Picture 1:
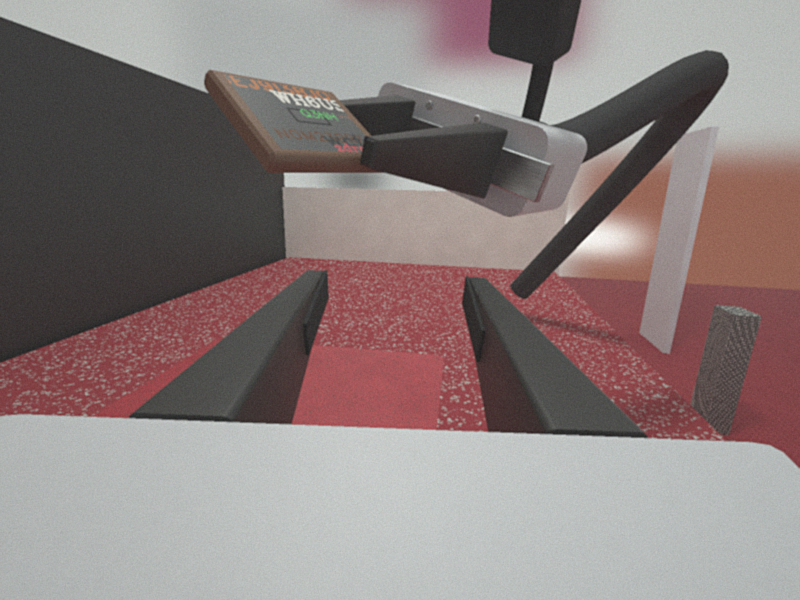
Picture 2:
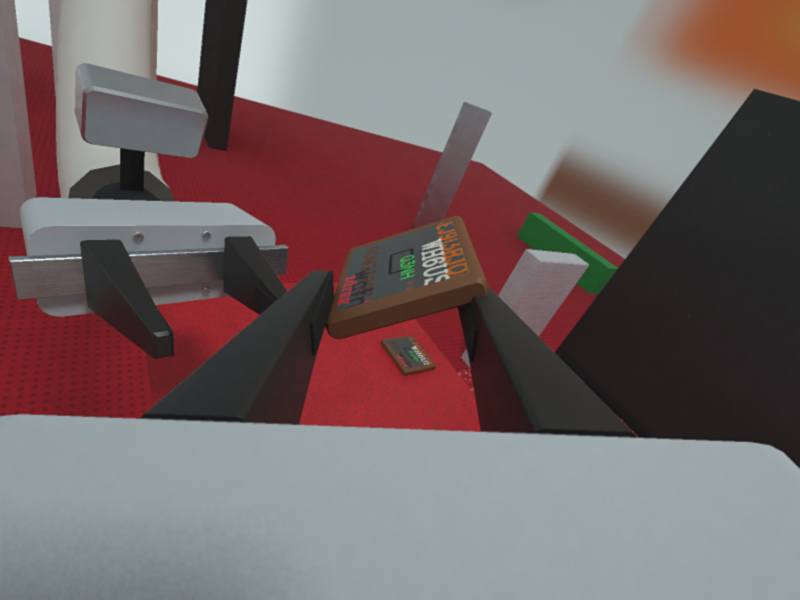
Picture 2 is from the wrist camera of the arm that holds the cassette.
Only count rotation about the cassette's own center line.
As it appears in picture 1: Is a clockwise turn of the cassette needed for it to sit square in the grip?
no
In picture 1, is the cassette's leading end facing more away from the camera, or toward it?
toward
